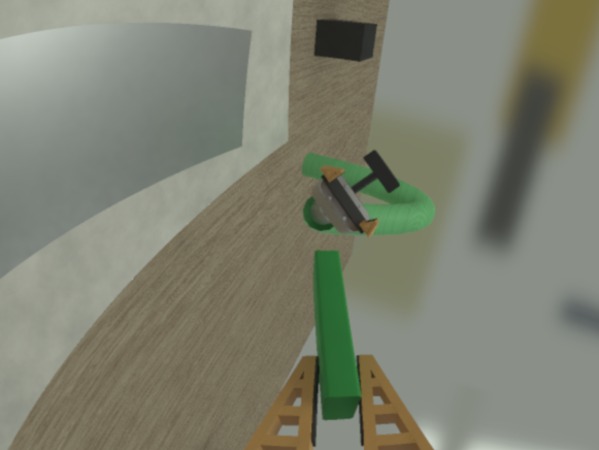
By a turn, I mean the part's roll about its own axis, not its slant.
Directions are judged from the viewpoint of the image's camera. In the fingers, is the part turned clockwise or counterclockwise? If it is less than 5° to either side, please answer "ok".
Clockwise
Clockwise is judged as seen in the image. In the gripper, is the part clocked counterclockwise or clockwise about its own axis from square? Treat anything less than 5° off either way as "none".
Clockwise
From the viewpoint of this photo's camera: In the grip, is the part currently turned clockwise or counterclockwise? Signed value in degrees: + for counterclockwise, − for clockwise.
-8
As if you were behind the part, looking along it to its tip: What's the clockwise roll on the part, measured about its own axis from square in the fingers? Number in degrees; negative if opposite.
+8
